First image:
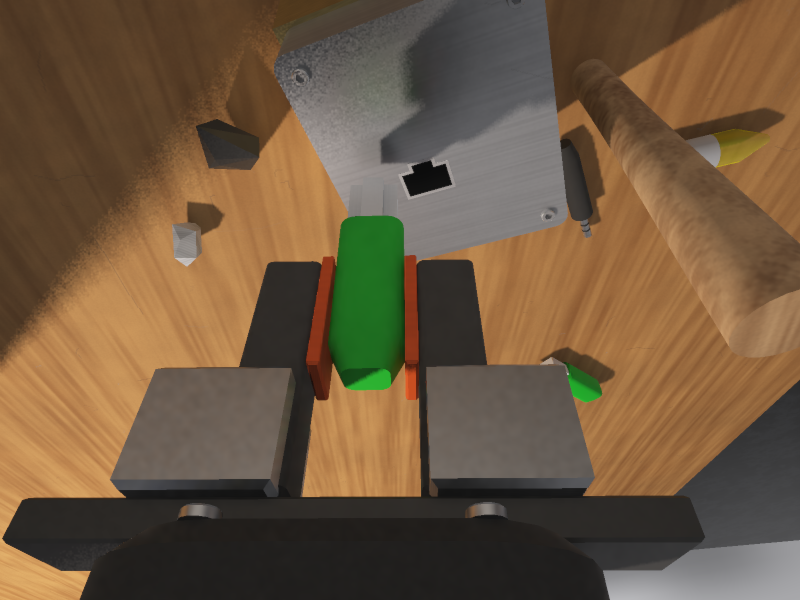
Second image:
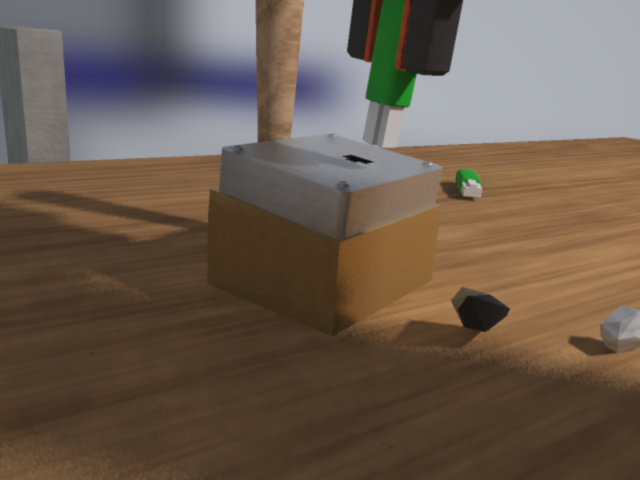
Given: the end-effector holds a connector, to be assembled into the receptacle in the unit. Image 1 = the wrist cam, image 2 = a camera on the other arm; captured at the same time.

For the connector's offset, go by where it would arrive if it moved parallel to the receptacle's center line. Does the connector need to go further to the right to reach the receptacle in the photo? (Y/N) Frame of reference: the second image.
N

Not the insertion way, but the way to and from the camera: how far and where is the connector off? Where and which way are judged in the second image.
12.3 mm too close to the camera

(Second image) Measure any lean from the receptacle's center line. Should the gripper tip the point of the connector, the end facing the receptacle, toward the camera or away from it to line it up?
Away from it

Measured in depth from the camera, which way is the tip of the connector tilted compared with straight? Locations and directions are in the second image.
Toward the camera
